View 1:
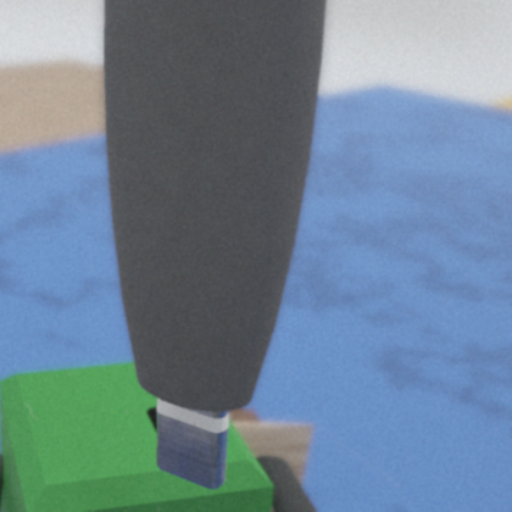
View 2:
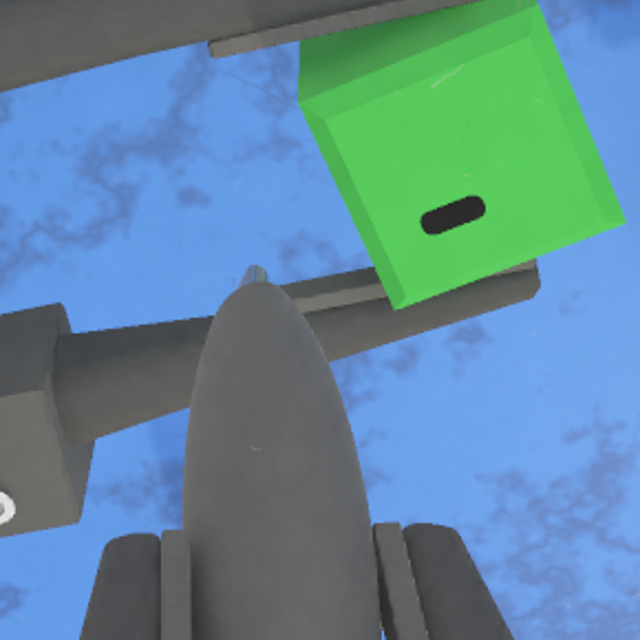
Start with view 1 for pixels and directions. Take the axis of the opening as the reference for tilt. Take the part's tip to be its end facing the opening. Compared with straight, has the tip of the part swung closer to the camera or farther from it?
closer

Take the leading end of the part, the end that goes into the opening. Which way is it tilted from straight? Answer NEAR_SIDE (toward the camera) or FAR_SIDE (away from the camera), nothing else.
NEAR_SIDE

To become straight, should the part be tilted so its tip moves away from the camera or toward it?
It should be tilted so its tip moves away from the camera.

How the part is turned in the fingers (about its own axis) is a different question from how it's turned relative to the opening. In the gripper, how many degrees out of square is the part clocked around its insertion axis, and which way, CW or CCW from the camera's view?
25.2° CW

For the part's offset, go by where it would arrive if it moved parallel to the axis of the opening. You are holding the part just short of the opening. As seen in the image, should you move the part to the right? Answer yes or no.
No

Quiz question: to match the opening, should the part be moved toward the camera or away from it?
Away from it

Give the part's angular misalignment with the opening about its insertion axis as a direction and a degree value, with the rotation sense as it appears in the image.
anticlockwise 41.4 deg

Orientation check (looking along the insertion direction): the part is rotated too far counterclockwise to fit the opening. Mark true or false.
True

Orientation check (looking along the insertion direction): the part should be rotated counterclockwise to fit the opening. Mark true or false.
False
